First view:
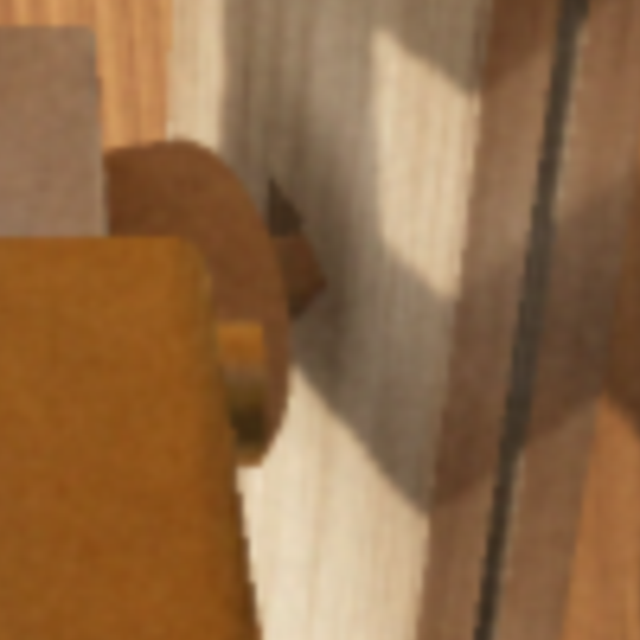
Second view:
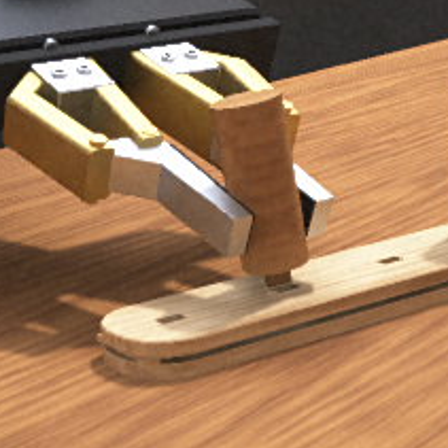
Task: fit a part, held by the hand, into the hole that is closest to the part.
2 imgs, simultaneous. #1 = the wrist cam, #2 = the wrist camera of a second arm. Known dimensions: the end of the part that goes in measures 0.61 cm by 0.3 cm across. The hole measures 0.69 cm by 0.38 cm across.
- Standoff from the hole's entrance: 0.6 mm
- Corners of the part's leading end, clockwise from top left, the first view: (307, 231), (329, 284), (283, 336), (261, 284)
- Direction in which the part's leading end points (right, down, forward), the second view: [0.23, 0.93, 0.30]
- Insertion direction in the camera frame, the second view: [0.08, 0.95, 0.29]
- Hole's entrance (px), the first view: (281, 248)
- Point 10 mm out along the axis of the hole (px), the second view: (285, 249)
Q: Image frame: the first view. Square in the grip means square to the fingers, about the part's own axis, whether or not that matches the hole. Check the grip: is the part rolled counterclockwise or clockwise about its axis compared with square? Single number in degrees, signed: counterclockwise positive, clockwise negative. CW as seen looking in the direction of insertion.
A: -26.2
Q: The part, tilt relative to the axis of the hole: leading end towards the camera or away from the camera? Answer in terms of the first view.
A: Away
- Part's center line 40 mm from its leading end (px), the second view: (250, 128)
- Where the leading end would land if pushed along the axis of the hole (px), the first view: (305, 281)
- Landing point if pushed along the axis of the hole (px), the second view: (279, 285)
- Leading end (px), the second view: (279, 283)
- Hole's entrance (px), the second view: (286, 288)
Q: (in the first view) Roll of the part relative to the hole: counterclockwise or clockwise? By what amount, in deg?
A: Clockwise, 26.0 degrees
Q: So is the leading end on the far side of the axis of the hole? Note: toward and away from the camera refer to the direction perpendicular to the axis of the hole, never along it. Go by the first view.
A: No
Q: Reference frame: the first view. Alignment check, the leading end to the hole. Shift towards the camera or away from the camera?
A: Away
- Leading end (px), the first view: (295, 284)
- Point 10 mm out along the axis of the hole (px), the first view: (103, 296)
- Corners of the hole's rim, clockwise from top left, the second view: (270, 289), (292, 283), (302, 286), (280, 292)
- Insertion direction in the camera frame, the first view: [0.93, -0.19, 0.31]
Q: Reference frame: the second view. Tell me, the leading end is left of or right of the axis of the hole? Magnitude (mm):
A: Left, 1.6 mm
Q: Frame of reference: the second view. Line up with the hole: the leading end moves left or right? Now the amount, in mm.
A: Right, 1.6 mm
